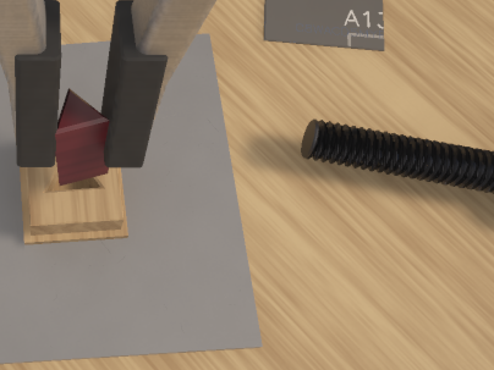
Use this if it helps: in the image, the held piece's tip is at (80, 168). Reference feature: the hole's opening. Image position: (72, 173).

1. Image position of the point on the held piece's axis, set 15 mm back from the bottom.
(78, 139)
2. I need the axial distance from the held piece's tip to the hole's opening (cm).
1.1 cm
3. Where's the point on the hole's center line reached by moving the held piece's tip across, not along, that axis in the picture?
(73, 159)
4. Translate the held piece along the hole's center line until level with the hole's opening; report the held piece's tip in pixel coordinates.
(78, 183)
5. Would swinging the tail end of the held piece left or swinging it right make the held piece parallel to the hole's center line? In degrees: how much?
Right, 4°
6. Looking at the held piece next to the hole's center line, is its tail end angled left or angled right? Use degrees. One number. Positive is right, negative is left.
-4
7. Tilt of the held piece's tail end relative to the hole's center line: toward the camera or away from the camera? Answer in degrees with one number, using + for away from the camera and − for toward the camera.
6
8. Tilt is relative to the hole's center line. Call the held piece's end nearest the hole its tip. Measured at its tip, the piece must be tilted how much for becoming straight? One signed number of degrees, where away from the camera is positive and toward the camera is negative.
+6°
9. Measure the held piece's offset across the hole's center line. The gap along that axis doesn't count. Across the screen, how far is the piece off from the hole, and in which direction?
2 mm to the right
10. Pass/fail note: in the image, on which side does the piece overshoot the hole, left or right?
Right
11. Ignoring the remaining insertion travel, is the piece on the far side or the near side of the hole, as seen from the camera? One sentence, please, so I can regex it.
It is on the near side.
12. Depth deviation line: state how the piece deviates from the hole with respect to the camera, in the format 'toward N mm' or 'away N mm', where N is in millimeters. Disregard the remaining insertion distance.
toward 3 mm
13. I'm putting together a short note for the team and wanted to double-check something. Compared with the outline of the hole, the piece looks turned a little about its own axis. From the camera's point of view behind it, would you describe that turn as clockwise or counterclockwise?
Counterclockwise
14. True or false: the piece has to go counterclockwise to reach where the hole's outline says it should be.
False.
